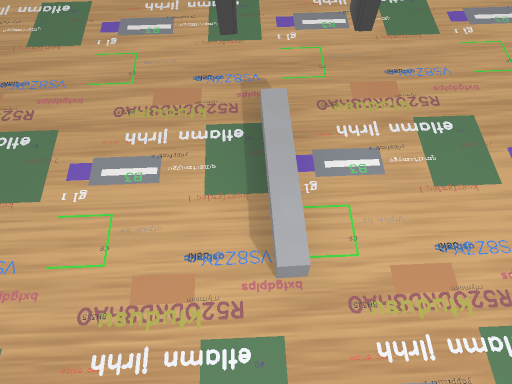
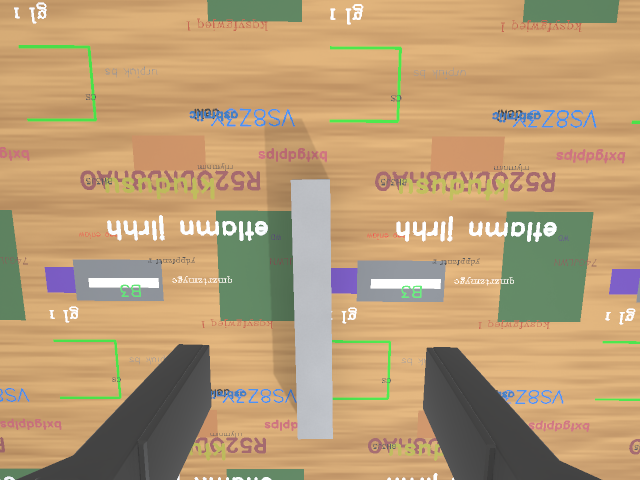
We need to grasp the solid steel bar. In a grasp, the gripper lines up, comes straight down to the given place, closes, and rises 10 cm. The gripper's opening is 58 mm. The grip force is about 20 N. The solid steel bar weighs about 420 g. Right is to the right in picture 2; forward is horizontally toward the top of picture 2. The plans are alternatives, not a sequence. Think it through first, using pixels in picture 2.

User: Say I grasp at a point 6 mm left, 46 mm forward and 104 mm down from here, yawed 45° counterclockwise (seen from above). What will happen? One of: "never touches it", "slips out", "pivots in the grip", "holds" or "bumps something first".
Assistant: Open fingertips: (268, 230) and (348, 152)
Their height above the table: 12 mm
Way in: clear.
The fingers overlap it by 7 mm from their tips.
Width at the pads: 30 mm
Once gripped, the pads press on it about 15° from head-on.
Weight: about 420 g
Center of mass: (313, 310), 64 mm horizontally from the middle of where it's gripped
That's more twist than the pads can resist.
Answer: pivots in the grip

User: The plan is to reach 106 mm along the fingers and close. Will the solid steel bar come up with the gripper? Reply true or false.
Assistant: Open fingertips: (265, 275) and (371, 276)
Their height above the table: 10 mm
Way in: clear.
The fingers overlap it by 9 mm from their tips.
Width at the pads: 19 mm
Once gripped, the pads press on it head-on.
Weight: about 420 g
Center of mass: (313, 310), 20 mm horizontally from the middle of where it's gripped
The pads can hold that.
Answer: true

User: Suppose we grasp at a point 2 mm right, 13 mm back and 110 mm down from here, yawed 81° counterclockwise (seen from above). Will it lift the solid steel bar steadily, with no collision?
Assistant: Open fingertips: (313, 345) and (330, 247)
Their height above the table: 7 mm
Way in: a finger hits the solid steel bar at (328, 358).
Answer: No.
